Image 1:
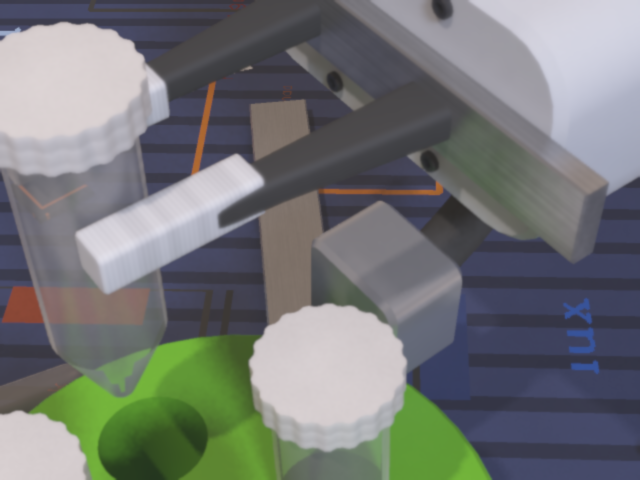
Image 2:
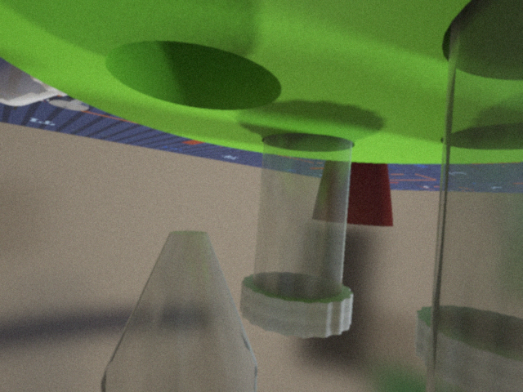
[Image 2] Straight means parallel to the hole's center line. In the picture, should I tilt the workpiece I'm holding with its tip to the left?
No
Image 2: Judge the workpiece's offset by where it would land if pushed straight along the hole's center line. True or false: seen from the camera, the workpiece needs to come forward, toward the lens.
True
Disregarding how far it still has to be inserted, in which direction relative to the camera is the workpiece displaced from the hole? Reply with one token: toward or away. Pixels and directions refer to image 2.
away
